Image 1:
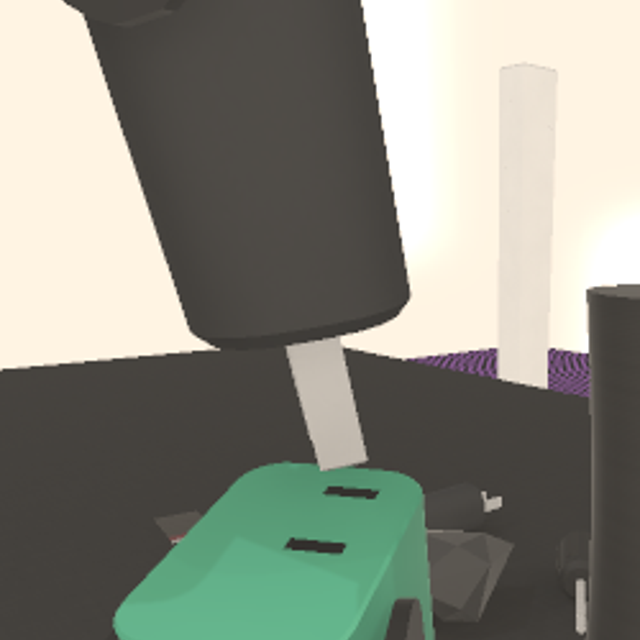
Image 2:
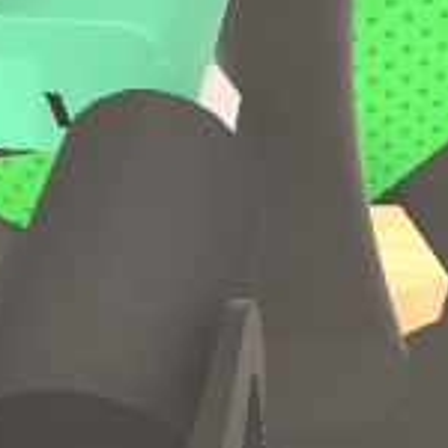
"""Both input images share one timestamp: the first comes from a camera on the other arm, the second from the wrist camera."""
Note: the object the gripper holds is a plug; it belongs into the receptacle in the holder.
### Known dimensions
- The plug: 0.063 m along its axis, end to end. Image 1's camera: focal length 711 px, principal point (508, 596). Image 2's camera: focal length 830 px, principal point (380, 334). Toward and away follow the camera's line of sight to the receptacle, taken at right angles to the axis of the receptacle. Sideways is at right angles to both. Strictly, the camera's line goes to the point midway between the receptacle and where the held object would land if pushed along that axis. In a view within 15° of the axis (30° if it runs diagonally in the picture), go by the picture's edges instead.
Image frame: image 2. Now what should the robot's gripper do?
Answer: Swing the plug's back end 8.0 degrees away from the viewer, pivoting on its tip. Turn it 28.8 degrees clockwise, as seen from its back end. Move the plug 12 mm to the left and 11 mm away from the viewer. Then slide it straight in.

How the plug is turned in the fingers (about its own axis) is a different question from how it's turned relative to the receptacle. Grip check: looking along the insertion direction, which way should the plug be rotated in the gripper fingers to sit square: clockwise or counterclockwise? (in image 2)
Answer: Clockwise

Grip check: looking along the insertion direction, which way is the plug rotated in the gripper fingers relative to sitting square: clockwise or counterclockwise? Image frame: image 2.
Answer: Counterclockwise
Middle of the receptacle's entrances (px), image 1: (334, 517)
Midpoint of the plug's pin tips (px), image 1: (337, 450)
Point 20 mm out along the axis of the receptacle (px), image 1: (307, 359)
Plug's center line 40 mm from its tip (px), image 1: (253, 109)
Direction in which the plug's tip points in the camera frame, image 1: [0.10, 0.83, 0.55]
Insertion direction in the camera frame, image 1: [-0.01, 0.78, 0.62]
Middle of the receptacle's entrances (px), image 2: (99, 113)
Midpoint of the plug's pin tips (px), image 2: (189, 97)
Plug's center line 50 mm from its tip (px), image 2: (120, 356)
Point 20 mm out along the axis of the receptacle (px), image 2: (63, 208)
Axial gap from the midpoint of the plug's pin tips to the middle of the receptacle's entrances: 1 mm
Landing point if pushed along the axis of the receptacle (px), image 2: (191, 92)
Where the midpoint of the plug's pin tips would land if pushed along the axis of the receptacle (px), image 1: (338, 457)
